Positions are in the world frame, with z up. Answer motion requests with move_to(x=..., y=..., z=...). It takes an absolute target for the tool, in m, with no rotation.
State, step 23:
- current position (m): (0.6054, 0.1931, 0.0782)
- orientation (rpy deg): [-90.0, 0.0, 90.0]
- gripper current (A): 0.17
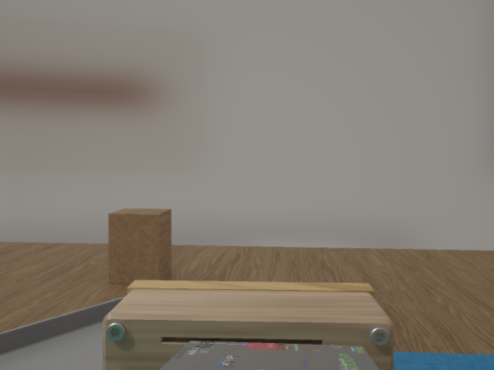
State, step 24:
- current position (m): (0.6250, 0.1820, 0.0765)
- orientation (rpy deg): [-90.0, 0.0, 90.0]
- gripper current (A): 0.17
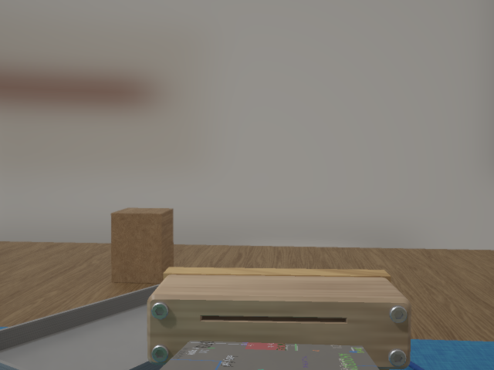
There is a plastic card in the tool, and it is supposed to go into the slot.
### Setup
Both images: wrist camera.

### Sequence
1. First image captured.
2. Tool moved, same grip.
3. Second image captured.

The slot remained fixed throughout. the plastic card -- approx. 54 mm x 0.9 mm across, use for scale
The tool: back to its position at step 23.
move_to(x=0.6054, y=0.1931, z=0.0782)
